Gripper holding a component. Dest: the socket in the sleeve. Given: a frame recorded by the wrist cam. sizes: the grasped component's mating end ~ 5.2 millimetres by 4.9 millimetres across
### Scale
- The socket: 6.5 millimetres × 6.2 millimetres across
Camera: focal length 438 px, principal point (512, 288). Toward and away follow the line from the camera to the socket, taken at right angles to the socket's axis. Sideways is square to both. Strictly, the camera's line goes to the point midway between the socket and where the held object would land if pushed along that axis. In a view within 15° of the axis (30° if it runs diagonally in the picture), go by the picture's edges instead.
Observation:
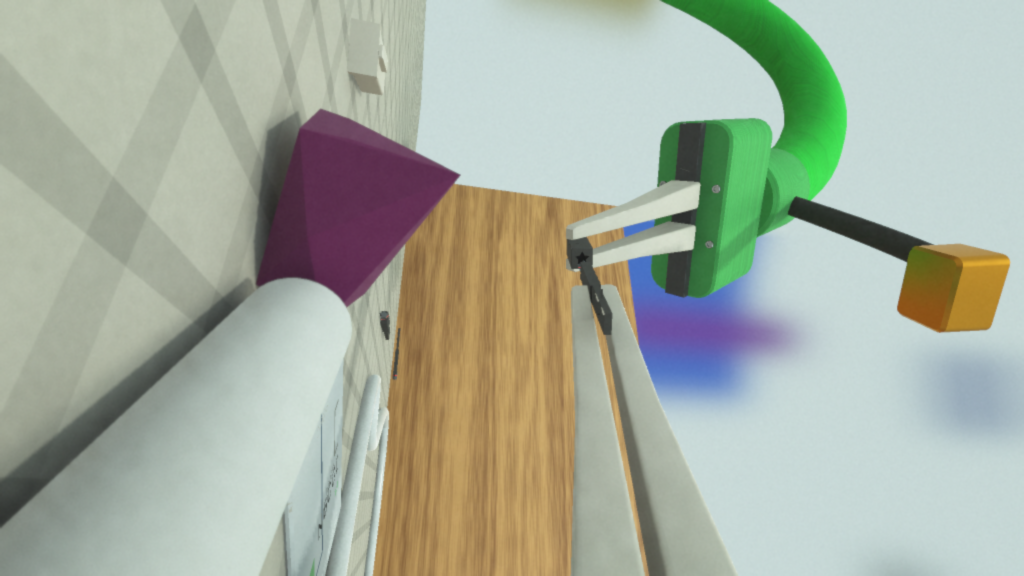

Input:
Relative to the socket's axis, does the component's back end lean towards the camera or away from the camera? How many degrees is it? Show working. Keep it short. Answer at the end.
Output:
Tip at (583, 265)
50 mm back along its center line: (602, 311)
If it were straight, that would be at (602, 311)
The difference has a component of 0.0 px towards the camera
At about 2.7 px/mm, that's 0.0 / 2.7 = 0.0 mm
Its back end leans asin(0.0 / 50) = 0° that way
=> 0 degrees
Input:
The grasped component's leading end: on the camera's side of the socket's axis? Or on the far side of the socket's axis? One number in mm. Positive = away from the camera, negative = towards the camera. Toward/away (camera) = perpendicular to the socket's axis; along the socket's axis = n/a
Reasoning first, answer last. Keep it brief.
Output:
Tip at (583, 265), socket at (582, 258)
Gap along the axis ≈ 4.6 mm
Pushed straight in, it lands at (581, 262)
Its miss has a component of 3.7 px away from the camera
Scale that way ≈ 2.1 px/mm
Offset = 3.7 / 2.1 = 1.8 mm
=> 1.8
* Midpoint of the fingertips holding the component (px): (592, 289)
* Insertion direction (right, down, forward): [0.02, -0.35, 0.94]
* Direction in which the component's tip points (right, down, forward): [0.02, -0.35, 0.94]
